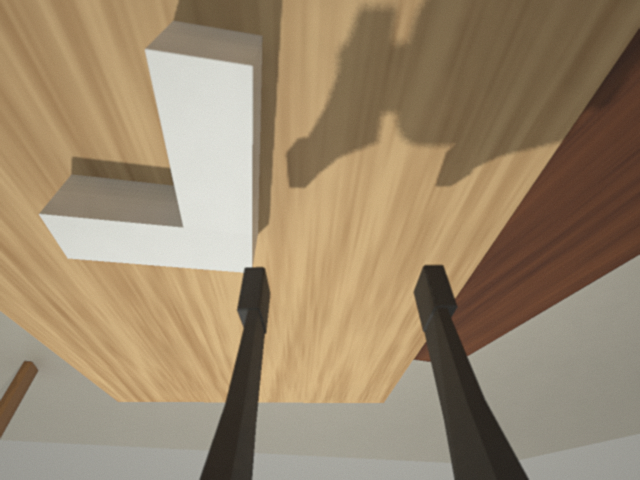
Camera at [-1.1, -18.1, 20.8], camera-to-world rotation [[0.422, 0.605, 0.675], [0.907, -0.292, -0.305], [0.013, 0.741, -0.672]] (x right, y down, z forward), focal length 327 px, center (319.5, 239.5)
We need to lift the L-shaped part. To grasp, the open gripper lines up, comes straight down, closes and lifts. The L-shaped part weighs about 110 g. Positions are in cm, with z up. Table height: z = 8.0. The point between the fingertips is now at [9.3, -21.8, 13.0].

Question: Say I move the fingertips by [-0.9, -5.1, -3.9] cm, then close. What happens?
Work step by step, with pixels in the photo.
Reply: Open fingertips: [182, 234] and [299, 233]
Their height above the table: 1.1 cm
Way in: a finger hits the L-shaped part at [165, 245].
Answer: A finger hits the L-shaped part on the way in.

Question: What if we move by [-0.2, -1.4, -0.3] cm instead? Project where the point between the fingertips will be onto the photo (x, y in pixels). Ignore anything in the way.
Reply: [311, 279]

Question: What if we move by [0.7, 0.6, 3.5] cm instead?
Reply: [372, 369]

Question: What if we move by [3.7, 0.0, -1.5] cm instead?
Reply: [368, 293]

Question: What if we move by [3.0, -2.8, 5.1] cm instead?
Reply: [314, 446]

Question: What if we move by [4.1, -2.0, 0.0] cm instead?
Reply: [336, 331]

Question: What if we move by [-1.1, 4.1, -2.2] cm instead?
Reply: [426, 193]

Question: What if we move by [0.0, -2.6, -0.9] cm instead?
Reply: [287, 277]

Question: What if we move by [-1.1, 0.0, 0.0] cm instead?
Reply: [332, 264]
